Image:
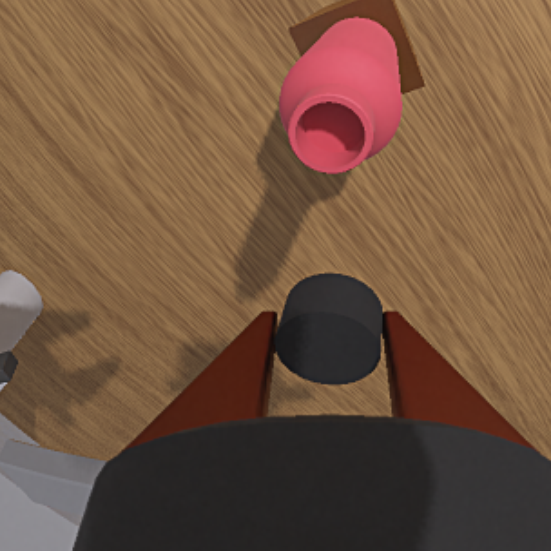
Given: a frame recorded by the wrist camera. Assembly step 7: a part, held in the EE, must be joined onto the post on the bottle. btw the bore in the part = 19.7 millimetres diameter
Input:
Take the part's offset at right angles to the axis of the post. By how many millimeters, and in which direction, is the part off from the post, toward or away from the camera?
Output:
41 mm away from the camera
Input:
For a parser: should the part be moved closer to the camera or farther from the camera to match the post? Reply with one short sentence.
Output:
It should be moved closer to the camera.
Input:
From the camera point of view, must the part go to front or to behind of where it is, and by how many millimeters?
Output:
To front, 41 mm
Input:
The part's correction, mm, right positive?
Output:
-9 mm
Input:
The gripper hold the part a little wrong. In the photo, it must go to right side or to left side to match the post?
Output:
Left side
